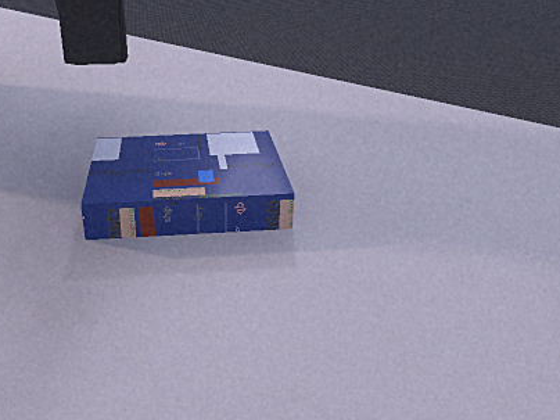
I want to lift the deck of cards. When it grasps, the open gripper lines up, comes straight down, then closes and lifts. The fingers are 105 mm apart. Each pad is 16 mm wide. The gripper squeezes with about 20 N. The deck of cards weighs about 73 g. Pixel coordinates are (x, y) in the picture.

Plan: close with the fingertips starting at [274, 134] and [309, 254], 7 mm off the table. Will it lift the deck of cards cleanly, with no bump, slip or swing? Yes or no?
Yes
